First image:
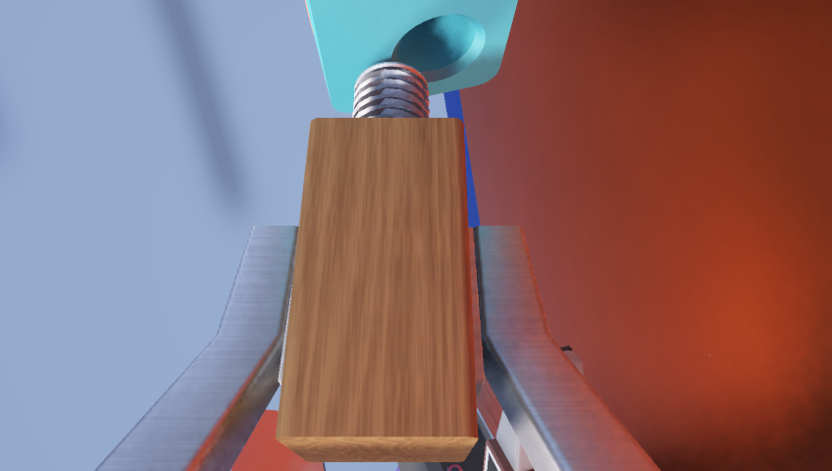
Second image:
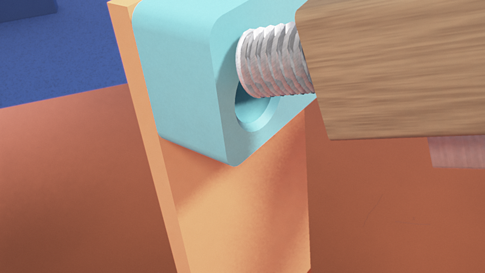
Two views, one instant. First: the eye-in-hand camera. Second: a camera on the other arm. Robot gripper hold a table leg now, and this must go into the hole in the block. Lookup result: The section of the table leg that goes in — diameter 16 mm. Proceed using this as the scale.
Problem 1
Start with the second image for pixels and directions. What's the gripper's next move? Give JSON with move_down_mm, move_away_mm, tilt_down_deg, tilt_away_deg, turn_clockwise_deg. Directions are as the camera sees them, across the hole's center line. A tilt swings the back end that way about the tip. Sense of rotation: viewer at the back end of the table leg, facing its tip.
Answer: {"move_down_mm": 6.1, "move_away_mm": 10.2, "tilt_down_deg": 18, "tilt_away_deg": 1, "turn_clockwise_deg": 0}
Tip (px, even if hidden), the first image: (391, 88)
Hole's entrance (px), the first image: (438, 51)
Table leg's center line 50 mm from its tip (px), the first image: (385, 309)
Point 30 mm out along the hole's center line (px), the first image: (482, 177)
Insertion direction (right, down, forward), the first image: [-0.26, -0.91, 0.33]
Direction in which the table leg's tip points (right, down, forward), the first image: [0.00, -0.87, 0.49]
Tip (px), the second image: (254, 63)
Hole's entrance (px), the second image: (260, 92)
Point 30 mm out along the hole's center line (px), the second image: (373, 125)
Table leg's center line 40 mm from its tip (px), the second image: (438, 40)
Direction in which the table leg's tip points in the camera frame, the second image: [-0.82, 0.03, 0.57]
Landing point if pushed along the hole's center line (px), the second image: (243, 61)
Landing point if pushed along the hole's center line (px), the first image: (388, 76)

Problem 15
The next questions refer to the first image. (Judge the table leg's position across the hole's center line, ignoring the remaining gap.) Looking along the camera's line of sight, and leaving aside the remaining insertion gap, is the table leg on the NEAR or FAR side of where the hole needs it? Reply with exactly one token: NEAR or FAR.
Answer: FAR

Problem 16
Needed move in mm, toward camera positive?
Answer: 2.5 mm
